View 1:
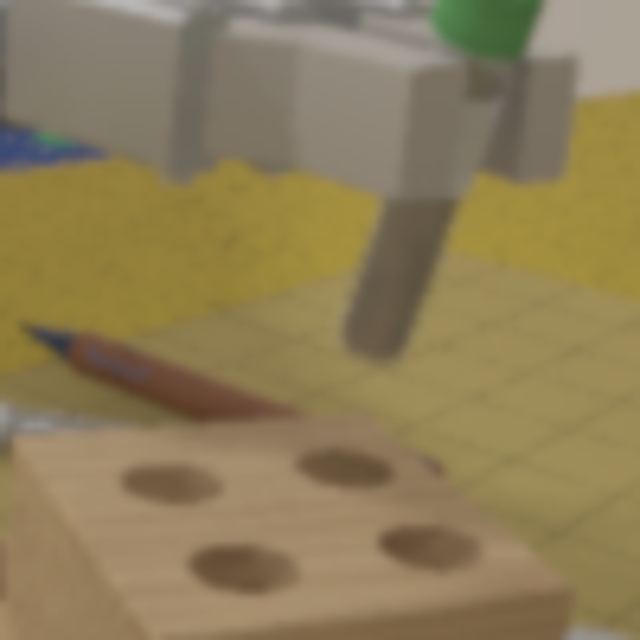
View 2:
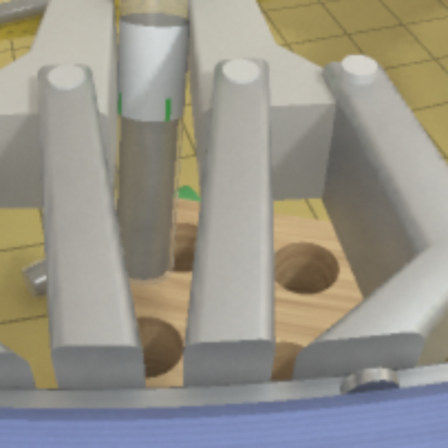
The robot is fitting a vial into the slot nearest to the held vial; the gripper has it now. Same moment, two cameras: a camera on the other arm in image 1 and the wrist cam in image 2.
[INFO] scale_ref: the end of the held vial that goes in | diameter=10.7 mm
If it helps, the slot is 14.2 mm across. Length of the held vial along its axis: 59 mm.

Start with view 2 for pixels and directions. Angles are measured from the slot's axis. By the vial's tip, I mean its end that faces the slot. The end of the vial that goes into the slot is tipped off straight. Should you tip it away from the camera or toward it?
away

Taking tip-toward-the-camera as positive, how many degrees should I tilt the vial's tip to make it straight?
-20 degrees

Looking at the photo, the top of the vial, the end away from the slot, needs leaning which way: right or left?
left

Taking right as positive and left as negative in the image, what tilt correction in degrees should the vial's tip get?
5°

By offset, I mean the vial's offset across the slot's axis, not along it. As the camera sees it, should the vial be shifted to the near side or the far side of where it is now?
the near side

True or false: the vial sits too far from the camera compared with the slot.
True
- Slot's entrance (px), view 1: (345, 468)
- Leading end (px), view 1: (371, 346)
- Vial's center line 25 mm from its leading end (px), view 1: (423, 198)
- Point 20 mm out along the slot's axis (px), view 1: (361, 335)
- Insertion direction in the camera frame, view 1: [-0.09, 0.99, 0.14]
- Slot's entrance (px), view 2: (145, 346)
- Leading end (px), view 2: (141, 271)
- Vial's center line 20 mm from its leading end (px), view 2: (147, 163)
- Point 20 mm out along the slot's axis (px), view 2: (140, 279)
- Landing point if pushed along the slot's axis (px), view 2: (145, 336)
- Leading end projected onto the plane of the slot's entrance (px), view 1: (356, 474)
